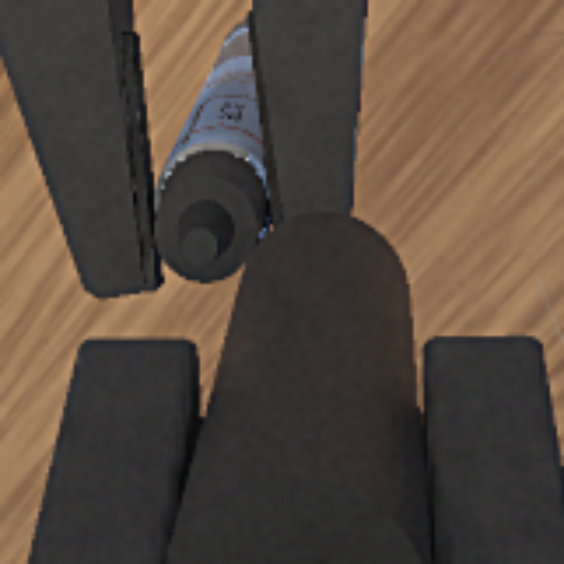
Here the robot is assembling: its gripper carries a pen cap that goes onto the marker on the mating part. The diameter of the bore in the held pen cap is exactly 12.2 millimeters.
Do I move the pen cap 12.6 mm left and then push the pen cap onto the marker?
Yes. It's already straight, so go ahead.
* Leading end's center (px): (324, 300)
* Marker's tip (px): (200, 246)
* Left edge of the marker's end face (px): (182, 243)
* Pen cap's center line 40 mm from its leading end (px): (302, 540)
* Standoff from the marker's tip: 6.3 mm
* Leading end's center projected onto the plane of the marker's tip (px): (325, 275)
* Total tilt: 0.7°
